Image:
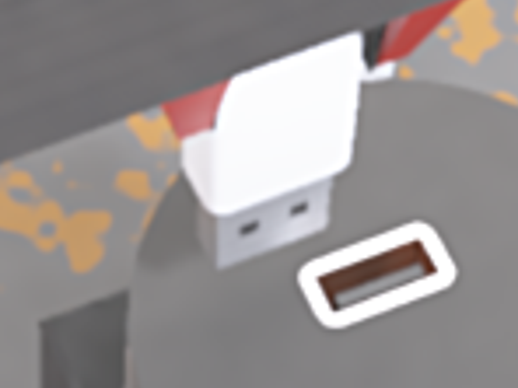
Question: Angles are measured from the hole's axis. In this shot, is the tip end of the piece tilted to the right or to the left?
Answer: It's tilted to the right.
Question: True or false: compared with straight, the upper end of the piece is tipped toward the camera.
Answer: False
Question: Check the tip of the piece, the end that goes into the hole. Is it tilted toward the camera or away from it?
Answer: Toward the camera
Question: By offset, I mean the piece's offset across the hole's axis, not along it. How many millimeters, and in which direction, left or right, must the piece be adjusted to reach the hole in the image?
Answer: 12.0 mm, right
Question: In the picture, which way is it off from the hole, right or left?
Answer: left
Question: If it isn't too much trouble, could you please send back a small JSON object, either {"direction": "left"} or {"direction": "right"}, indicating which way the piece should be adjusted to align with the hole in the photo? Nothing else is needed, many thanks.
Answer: {"direction": "right"}
